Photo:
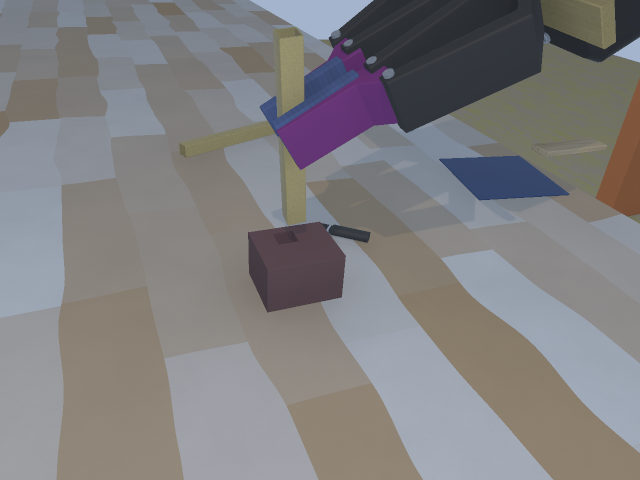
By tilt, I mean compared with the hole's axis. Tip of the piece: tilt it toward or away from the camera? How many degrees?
Toward, 10.1°

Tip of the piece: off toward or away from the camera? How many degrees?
Away, 10.1°

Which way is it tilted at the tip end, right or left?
right

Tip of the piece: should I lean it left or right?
Left.

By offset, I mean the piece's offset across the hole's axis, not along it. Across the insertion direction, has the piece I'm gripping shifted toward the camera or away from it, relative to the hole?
It has shifted away from the camera.

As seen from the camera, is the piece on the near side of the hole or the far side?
far

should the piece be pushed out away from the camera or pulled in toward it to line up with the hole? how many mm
pulled in toward the camera, 1.8 mm

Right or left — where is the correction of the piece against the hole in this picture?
Left
